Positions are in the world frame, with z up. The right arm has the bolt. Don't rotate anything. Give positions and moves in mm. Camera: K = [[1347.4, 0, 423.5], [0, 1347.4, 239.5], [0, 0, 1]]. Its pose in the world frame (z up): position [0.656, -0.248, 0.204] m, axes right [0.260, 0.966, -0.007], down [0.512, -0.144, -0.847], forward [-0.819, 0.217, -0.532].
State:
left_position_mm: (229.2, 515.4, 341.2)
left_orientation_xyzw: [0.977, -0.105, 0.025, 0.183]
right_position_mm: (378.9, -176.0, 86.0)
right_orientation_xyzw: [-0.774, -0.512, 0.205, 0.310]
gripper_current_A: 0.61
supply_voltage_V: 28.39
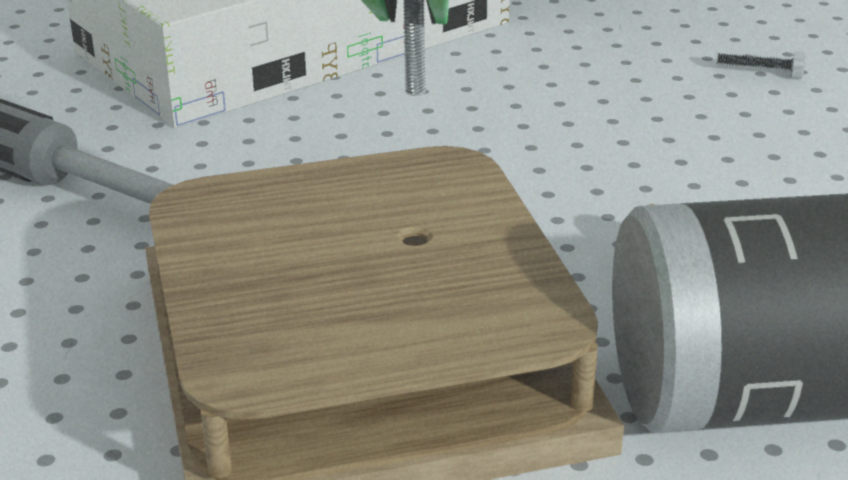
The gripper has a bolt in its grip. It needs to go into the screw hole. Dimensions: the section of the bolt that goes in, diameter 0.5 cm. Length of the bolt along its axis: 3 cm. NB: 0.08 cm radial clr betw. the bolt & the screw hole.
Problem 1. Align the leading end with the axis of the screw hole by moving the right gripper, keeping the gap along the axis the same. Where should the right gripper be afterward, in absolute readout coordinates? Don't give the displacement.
(381.9, -177.3, 86.0)

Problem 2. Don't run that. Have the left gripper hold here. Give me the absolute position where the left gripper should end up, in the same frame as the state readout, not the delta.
(229.2, 515.4, 341.2)
